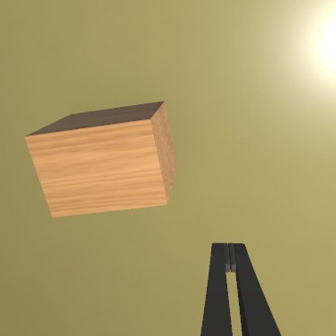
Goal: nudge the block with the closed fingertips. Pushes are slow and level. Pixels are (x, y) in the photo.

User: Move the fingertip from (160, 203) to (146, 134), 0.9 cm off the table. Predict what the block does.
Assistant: It slides, and turns counterclockwise by about 35° (seen from above).
